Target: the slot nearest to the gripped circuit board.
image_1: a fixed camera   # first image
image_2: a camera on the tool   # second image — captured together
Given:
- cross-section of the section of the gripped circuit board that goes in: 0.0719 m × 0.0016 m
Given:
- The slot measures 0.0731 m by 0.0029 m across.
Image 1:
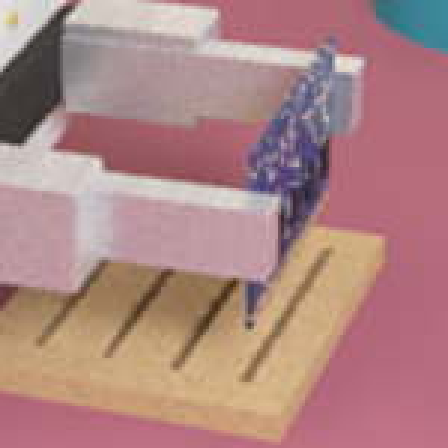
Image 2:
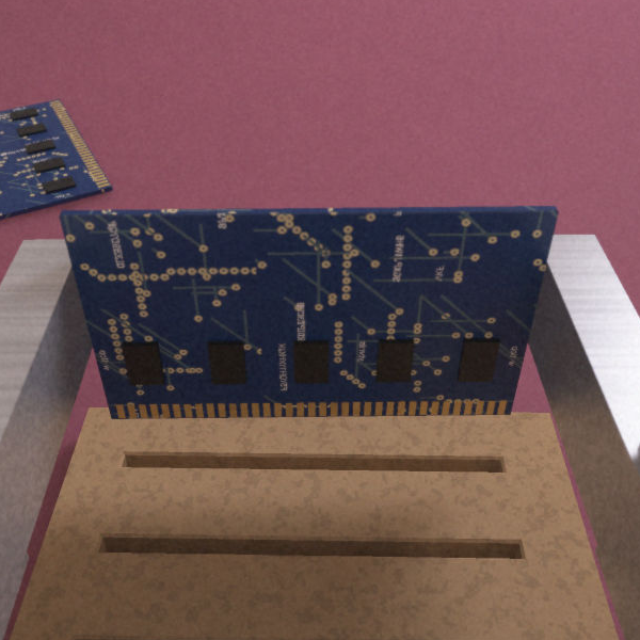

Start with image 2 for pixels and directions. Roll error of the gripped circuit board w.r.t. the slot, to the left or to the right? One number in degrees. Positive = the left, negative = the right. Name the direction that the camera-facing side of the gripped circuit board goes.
-2
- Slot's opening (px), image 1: (287,310)
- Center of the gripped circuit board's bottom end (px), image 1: (288,260)
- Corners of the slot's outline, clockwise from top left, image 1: (322,246), (332,247), (249,382), (237,379)
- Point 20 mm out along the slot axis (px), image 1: (289,238)
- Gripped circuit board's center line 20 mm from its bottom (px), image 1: (291,186)
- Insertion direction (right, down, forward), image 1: [0.00, 0.81, 0.59]
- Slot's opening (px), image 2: (311,462)
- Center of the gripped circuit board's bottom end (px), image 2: (311,414)
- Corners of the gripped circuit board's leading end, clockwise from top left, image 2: (121,412), (500,408), (502,415), (119,419)
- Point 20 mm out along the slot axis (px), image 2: (311,391)
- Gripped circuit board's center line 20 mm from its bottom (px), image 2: (310,333)
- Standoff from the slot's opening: 14.0 mm
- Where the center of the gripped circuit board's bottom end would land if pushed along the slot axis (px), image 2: (311,462)
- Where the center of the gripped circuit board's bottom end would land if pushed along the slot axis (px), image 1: (287,310)
